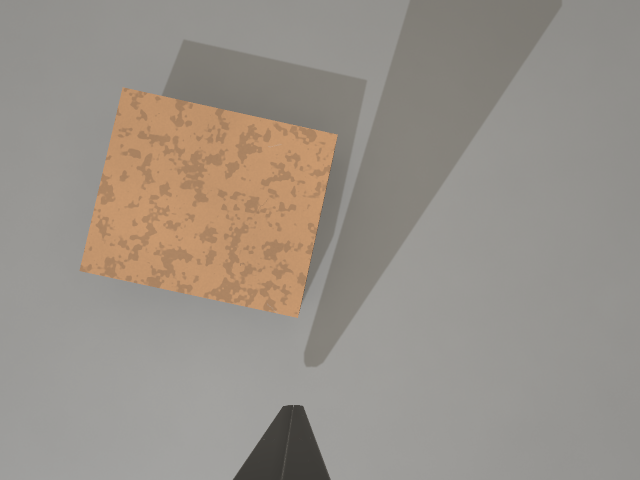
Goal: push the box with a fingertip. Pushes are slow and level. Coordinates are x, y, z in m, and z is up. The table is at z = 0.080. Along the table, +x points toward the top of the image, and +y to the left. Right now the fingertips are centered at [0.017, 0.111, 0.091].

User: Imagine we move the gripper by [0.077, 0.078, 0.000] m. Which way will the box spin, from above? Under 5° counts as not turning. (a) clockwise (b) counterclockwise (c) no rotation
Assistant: a

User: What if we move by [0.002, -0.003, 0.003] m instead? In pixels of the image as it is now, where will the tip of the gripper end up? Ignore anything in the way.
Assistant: [300, 408]
